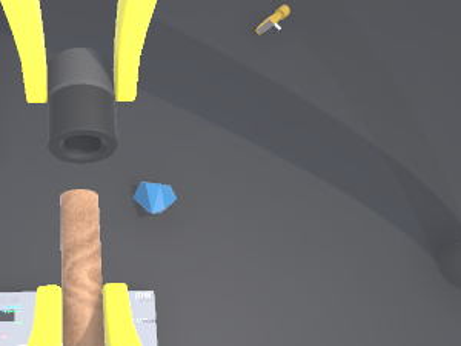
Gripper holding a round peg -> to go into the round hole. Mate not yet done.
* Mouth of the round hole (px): (82, 147)
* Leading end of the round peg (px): (79, 197)
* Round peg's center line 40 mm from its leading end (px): (83, 325)
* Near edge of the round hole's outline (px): (82, 137)
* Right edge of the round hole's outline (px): (103, 147)
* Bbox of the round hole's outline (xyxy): [62, 137, 103, 157]
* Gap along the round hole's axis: 18 mm
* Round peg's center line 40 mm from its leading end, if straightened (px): (83, 325)
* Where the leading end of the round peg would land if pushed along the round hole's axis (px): (77, 145)
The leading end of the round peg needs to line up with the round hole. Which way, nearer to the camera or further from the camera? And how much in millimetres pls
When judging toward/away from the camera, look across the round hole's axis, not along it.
Further, 1 mm
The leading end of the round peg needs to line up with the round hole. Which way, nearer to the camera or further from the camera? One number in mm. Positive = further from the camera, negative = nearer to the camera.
+1
